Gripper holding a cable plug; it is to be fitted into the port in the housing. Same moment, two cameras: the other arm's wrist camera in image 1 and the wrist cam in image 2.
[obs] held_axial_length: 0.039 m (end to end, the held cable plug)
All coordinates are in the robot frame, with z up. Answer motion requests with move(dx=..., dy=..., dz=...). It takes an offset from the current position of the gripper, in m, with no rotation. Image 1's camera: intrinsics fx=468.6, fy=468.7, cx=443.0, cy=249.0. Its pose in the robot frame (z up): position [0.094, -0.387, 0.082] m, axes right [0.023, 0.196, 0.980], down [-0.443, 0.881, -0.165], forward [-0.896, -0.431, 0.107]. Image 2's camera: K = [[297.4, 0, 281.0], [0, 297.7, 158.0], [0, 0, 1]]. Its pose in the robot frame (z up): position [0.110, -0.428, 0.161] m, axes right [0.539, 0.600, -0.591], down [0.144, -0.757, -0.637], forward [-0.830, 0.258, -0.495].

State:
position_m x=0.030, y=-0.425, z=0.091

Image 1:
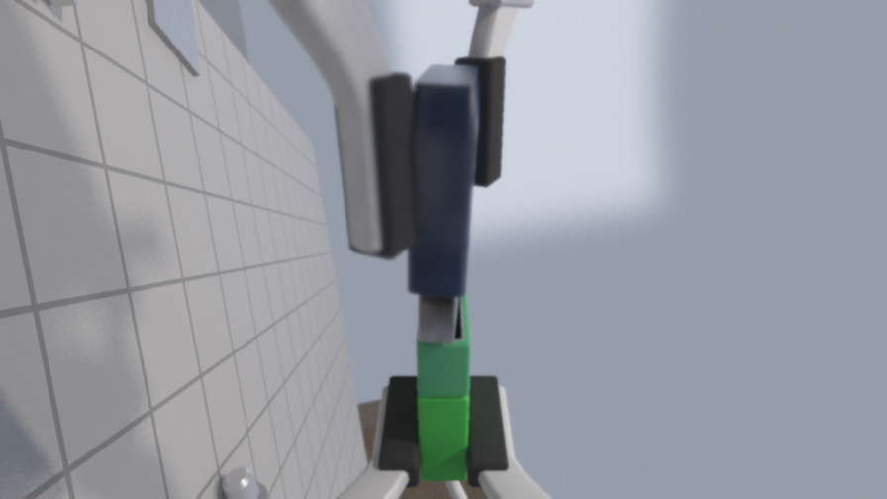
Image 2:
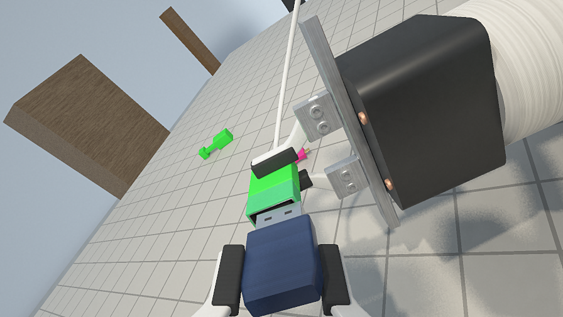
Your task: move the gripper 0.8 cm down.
move(dx=0.000, dy=0.000, dz=-0.008)
